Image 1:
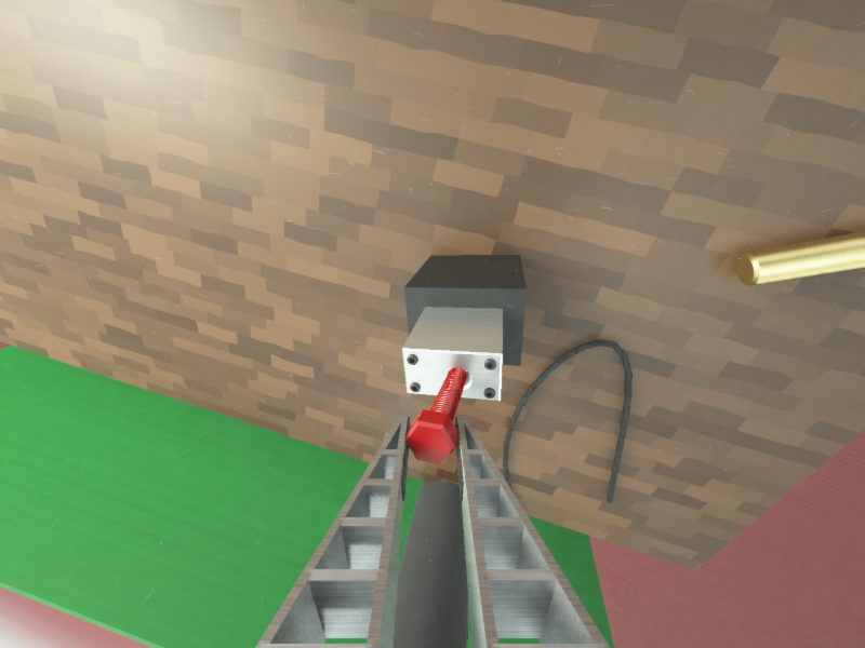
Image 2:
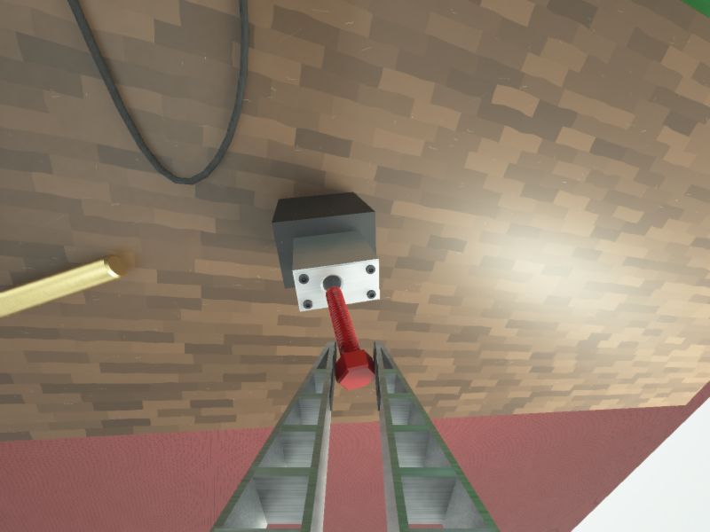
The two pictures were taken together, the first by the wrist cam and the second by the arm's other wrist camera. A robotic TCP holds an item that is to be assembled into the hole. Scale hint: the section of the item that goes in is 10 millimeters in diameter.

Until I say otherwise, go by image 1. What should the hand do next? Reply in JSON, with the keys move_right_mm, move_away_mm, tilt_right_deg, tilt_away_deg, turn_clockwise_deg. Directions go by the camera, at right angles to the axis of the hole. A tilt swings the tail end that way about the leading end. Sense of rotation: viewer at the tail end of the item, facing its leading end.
{"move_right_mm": 0.8, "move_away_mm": 3.9, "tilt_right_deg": 4, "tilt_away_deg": 10, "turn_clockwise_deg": 0}

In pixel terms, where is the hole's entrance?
(458, 379)

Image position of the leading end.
(457, 375)

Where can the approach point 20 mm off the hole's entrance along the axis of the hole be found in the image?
(453, 404)

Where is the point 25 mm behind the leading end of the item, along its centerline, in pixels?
(447, 399)

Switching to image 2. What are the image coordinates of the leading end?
(333, 292)

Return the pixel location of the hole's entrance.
(332, 284)

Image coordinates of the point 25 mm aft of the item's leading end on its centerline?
(342, 324)

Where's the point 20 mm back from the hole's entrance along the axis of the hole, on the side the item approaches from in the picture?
(336, 303)

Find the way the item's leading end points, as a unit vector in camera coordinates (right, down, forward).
[-0.25, -0.57, 0.78]

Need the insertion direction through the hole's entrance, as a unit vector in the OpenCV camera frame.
[-0.20, -0.42, 0.88]

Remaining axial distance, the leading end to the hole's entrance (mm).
2.7 mm

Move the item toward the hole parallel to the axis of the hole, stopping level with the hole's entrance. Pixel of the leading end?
(332, 290)

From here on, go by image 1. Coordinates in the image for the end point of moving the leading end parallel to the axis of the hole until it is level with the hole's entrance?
(458, 372)
